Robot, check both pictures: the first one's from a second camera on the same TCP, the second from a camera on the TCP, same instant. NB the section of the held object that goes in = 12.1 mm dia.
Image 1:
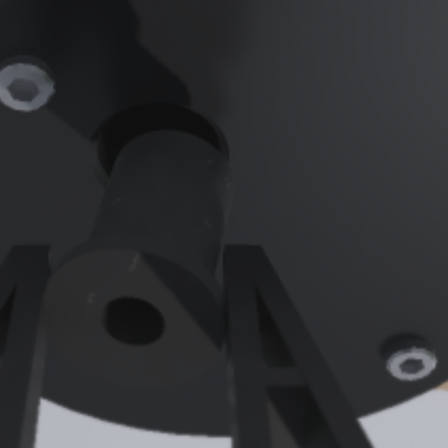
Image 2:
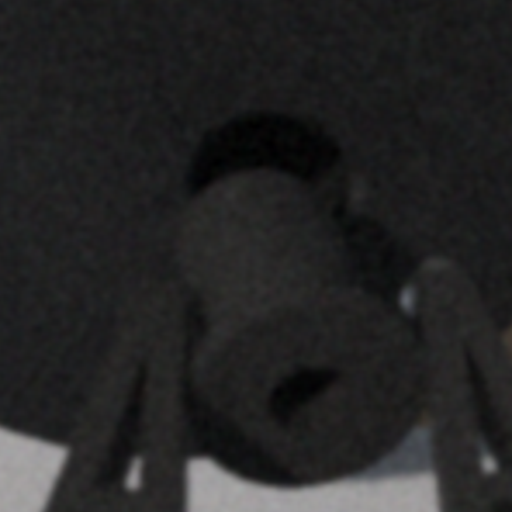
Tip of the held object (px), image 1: (173, 180)
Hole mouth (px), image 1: (158, 156)
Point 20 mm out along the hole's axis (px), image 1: (157, 299)
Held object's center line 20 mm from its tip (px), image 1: (135, 312)
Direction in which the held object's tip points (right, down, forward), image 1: [0.17, -0.64, 0.75]
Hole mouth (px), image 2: (273, 191)
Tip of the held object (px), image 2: (254, 235)
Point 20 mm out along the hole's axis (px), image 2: (275, 313)
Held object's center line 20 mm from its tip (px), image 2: (307, 389)
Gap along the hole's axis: 5 mm
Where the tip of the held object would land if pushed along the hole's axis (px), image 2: (255, 206)
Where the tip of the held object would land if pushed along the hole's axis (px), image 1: (173, 146)
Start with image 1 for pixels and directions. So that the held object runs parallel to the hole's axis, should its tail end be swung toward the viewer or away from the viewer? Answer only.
Away
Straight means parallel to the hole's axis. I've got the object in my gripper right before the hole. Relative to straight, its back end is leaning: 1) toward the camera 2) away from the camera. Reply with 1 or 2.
1
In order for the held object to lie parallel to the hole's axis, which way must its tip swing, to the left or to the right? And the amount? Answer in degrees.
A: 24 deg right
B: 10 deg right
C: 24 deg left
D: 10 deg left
D
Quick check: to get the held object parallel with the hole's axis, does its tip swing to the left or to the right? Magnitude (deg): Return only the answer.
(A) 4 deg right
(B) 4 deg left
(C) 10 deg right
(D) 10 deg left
D
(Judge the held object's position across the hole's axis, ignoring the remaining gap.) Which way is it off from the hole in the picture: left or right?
Right
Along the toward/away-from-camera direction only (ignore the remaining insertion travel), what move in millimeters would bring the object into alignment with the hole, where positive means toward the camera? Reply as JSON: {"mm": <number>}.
{"mm": -1}
